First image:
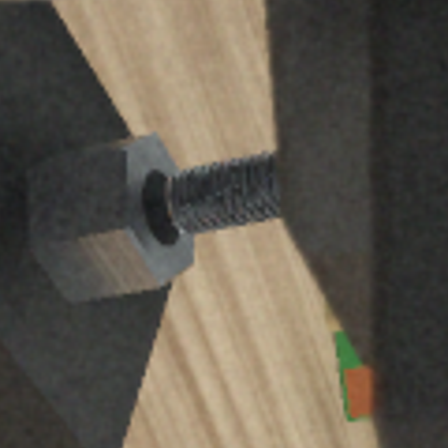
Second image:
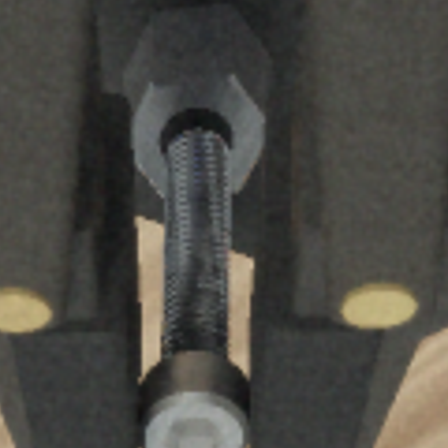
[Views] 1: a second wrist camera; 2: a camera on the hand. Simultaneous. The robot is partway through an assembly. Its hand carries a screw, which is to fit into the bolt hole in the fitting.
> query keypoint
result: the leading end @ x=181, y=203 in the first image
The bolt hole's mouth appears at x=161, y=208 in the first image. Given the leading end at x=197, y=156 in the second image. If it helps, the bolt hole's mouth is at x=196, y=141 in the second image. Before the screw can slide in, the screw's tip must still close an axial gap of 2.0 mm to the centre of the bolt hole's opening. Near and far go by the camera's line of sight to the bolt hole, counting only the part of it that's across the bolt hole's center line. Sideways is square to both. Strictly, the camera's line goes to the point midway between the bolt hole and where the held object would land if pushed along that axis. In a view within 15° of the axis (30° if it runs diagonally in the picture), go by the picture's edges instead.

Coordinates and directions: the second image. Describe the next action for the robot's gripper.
It's lined up and straight, so slide it straight in.
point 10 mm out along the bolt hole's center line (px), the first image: x=259, y=188
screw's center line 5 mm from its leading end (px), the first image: x=229, y=194
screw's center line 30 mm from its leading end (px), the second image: x=194, y=396
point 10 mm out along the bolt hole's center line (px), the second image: x=195, y=215
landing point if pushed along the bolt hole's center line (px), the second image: x=197, y=141
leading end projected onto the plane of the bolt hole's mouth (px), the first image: x=162, y=207

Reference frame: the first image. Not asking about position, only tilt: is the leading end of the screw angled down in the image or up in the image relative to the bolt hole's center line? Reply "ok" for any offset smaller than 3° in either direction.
ok
